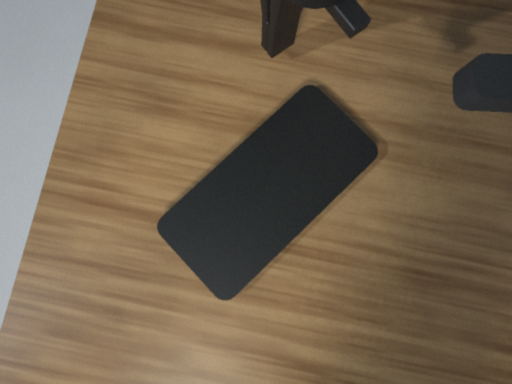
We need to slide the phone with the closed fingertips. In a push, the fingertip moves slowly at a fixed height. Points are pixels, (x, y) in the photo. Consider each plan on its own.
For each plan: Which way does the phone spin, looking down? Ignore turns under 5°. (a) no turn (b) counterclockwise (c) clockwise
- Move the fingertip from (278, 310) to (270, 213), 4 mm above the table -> c
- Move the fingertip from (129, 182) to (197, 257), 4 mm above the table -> b
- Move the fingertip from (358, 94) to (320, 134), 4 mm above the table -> a
